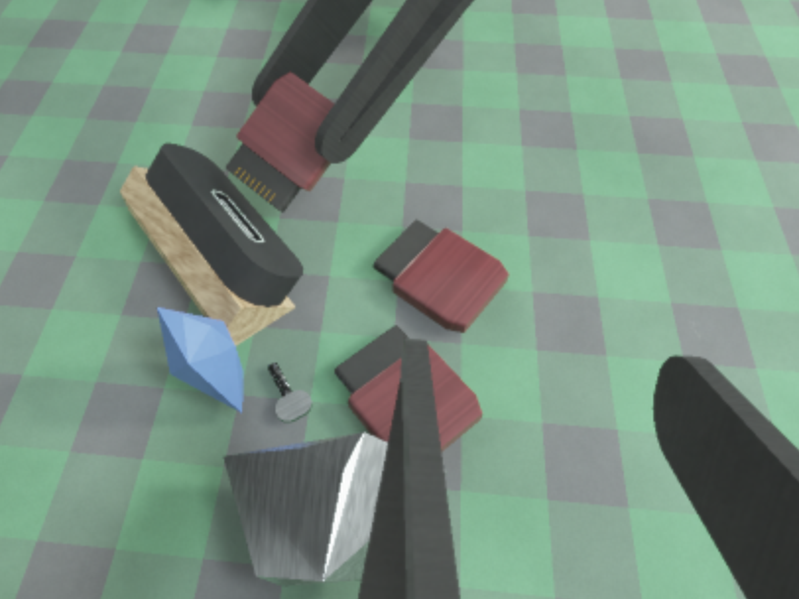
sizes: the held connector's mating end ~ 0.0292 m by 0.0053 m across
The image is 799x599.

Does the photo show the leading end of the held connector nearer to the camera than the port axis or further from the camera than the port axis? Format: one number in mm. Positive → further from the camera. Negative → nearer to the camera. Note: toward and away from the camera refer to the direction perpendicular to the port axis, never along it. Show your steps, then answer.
Leading end at (254, 190), port at (237, 215)
Gap along the axis ≈ 12.5 mm
Pushed straight in, it lands at (237, 215)
Its miss has a component of 0.2 px further from the camera
Scale that way ≈ 0.99 px/mm
Offset = 0.2 / 0.99 = 0.2 mm
Final answer: 0.2
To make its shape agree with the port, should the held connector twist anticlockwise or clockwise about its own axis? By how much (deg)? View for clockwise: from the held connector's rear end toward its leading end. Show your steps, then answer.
Across its leading end, its midline runs from (226, 168) to (282, 212)
Matched to the port, that would run from (232, 171) to (277, 210)
So it's rolled about 17° anticlockwise
Final answer: 17° clockwise
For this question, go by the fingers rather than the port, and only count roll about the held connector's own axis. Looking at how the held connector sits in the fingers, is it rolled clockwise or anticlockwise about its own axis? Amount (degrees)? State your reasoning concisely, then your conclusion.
Across its leading end, its midline runs from (226, 168) to (282, 212)
Square in the fingers, that would run from (232, 171) to (276, 210)
So it's rolled about 18° anticlockwise
Final answer: 18° anticlockwise
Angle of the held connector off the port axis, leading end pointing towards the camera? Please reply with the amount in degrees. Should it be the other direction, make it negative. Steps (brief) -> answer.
If it were straight, the held connector would be seen about 70° from end-on
It's seen about 83° from end-on
Its rear end leans 83 - 70 = 13° further from the camera, so its leading end points nearer to the camera
Final answer: 13
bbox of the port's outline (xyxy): [214, 192, 261, 240]
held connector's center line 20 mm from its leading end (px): (284, 147)
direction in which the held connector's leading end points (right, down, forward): [-0.60, 0.80, 0.08]
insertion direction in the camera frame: [-0.56, 0.77, 0.30]
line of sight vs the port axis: 68°
